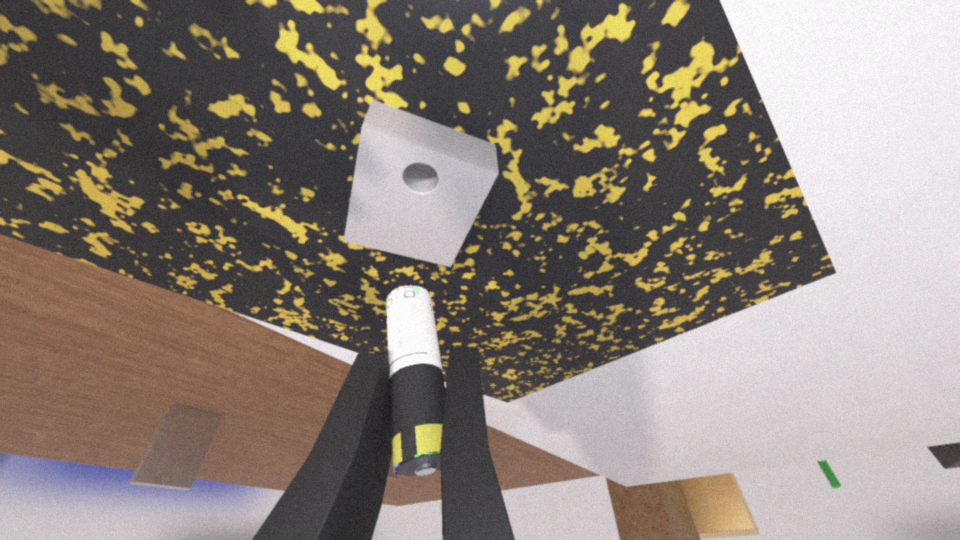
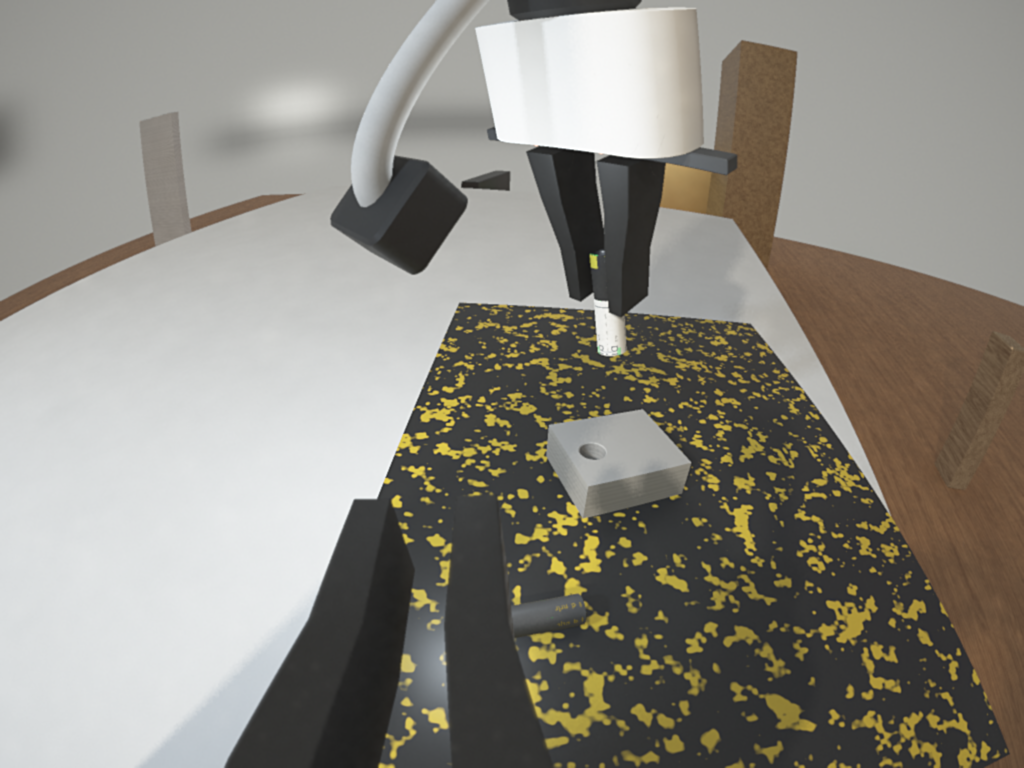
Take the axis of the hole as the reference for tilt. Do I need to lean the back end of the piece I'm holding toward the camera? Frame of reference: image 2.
Yes.

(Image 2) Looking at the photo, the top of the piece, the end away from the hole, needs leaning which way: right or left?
right

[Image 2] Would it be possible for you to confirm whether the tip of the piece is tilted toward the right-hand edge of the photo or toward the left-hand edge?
It is tilted toward the right-hand edge.

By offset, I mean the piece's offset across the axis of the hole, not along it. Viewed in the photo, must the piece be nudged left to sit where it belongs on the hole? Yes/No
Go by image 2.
Yes

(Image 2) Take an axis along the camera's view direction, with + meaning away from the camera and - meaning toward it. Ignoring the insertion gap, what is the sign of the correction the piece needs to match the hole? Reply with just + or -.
-

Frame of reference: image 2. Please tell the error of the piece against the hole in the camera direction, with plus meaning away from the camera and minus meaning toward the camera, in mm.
+4 mm
